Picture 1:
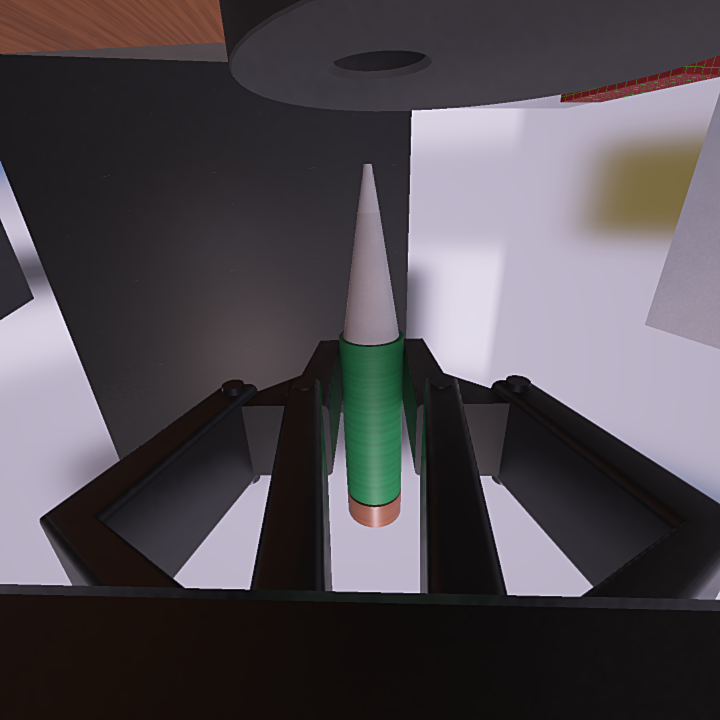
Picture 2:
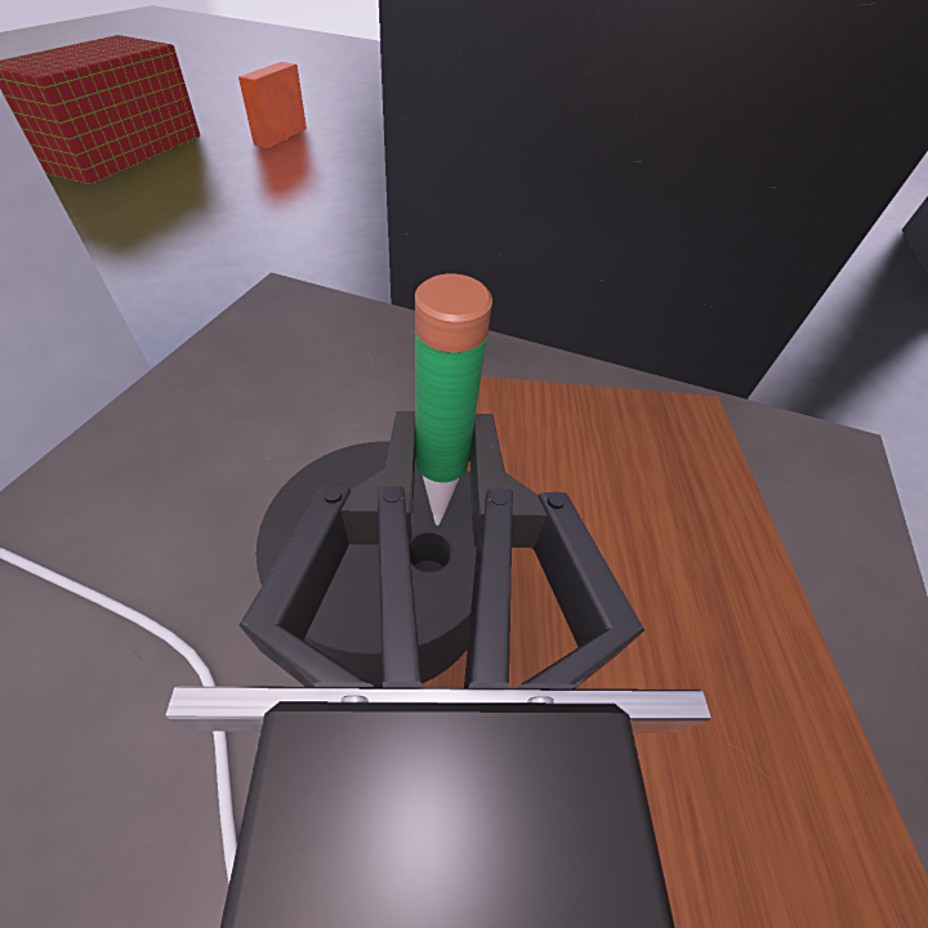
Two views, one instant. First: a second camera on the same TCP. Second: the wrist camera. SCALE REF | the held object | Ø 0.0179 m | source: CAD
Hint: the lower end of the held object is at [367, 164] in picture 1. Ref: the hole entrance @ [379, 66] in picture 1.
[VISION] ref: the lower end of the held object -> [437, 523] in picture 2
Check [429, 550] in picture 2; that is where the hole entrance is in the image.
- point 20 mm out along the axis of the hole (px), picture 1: [379, 175]
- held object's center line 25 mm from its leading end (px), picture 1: [369, 272]
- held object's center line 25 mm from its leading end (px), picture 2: [440, 489]
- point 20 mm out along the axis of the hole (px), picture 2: [430, 525]
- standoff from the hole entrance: 18 mm
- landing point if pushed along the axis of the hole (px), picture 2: [436, 545]
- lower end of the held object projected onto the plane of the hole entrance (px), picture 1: [365, 70]
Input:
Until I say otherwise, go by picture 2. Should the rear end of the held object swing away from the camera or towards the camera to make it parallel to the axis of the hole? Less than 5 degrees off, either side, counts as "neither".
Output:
neither
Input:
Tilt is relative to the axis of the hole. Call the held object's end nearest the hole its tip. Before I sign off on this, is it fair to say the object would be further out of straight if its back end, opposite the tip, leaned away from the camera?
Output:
No
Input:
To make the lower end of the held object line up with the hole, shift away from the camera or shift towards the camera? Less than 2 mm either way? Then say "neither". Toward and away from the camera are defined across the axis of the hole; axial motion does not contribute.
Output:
towards
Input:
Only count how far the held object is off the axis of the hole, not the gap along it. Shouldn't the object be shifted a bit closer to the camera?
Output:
Yes
